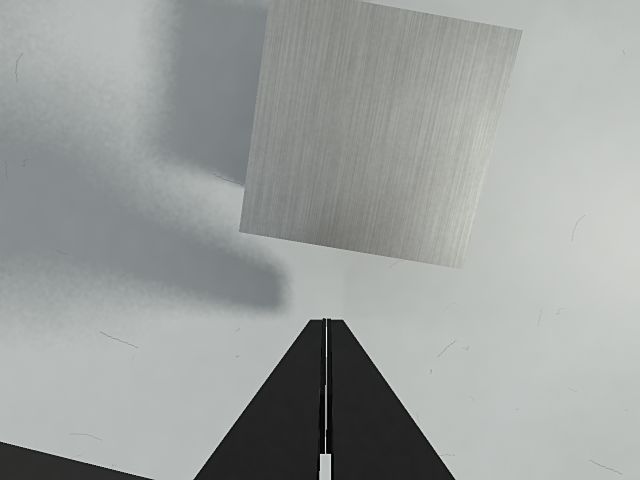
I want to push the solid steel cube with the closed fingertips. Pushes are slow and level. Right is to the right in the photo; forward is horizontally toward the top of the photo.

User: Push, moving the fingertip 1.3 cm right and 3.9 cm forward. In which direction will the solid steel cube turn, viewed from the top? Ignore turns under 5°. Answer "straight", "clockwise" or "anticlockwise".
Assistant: anticlockwise
